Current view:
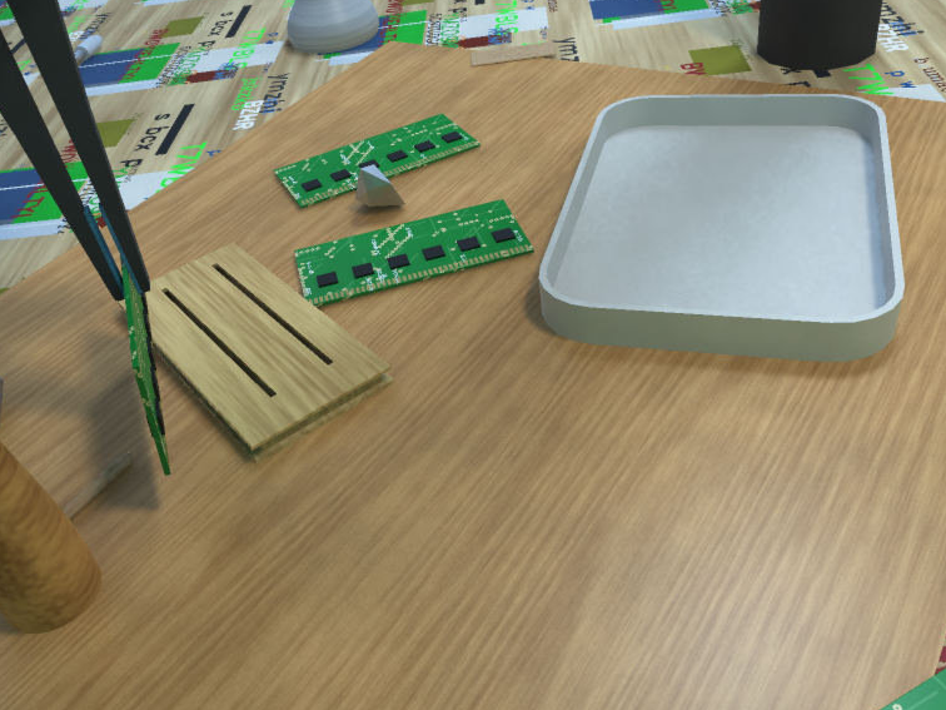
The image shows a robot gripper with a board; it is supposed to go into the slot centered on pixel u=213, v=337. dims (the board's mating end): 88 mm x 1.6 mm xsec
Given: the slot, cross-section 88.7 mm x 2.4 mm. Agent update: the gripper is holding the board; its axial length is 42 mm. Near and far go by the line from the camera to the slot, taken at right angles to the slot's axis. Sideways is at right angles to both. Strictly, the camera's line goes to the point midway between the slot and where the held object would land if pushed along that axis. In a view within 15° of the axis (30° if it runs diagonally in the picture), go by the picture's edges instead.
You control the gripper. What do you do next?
Tilt the board's top 6.4° to the left and 6.2° further from the camera, pivoting on its leading end. Roll it 19.6° anticlockwise, as seen from its top. Move the board 22.3 mm to the right and 26.1 mm further from the camera. Then push it straight in.
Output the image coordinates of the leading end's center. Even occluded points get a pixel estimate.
(154, 374)
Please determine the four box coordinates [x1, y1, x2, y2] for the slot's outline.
[162, 288, 274, 395]
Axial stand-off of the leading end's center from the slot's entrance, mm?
12.2 mm
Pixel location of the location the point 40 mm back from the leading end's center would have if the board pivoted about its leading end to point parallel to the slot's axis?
(107, 269)
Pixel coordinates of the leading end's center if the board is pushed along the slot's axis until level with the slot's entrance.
(167, 402)
